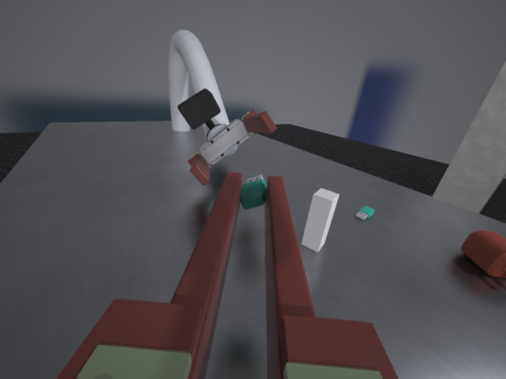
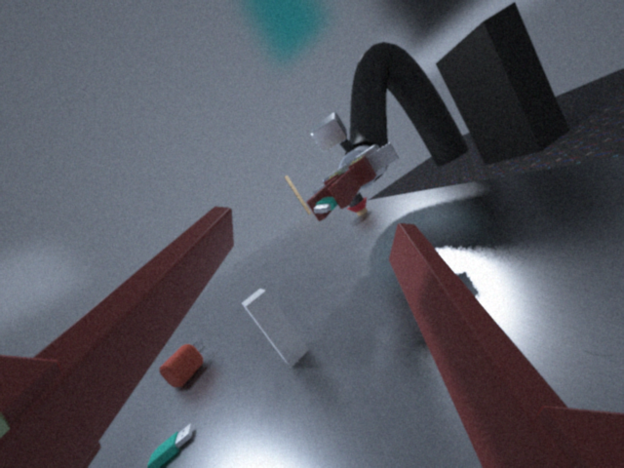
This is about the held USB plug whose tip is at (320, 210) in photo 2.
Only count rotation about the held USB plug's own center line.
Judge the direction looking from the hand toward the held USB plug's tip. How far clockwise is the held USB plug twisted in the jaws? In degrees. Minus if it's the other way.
-24
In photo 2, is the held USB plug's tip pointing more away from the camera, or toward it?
Toward
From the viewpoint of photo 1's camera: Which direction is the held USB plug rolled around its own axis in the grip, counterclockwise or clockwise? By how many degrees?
Counterclockwise, 24 degrees
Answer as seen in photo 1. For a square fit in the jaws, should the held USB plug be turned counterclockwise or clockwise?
Clockwise
